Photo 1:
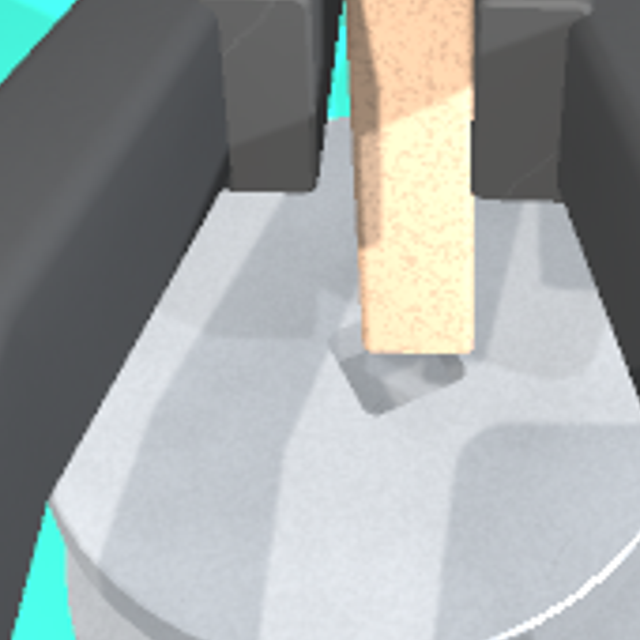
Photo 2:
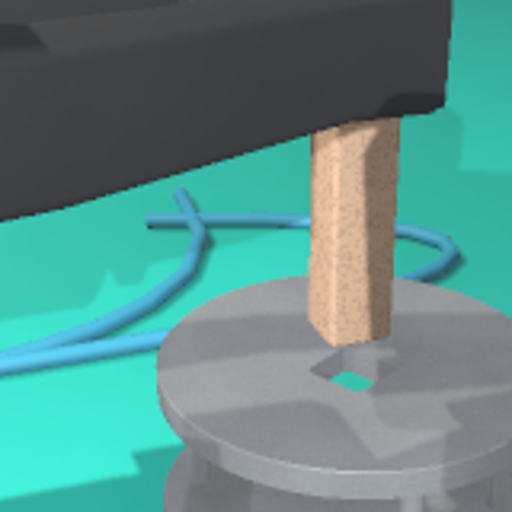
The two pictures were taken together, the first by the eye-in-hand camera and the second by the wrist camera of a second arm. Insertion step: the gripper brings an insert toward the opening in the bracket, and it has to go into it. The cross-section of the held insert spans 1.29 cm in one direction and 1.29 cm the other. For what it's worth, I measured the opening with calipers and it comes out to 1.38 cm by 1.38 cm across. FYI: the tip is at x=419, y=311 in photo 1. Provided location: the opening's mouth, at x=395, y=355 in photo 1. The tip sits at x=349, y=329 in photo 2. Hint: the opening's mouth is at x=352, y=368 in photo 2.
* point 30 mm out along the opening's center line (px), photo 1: x=393, y=182
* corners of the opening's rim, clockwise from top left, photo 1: x=322, y=336, x=420, y=296, x=470, y=375, x=369, y=419
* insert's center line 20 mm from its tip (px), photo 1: x=417, y=192
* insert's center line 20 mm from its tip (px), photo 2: x=351, y=237
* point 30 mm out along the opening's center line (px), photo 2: x=359, y=235
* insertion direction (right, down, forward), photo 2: [-0.03, 0.85, 0.53]
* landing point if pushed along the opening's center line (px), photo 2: x=346, y=378
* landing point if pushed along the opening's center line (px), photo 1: x=420, y=374

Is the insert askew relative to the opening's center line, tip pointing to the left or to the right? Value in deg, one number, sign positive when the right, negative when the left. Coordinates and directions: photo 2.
1

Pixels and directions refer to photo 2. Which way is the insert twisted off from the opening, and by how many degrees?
Clockwise, 29°

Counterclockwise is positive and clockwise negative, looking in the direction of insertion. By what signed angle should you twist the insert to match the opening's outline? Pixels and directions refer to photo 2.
+29°

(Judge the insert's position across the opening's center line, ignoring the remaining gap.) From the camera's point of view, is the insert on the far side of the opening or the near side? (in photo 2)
The near side

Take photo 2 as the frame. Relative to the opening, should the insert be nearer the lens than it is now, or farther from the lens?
Farther

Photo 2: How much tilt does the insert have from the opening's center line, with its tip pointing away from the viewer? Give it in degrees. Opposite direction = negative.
0
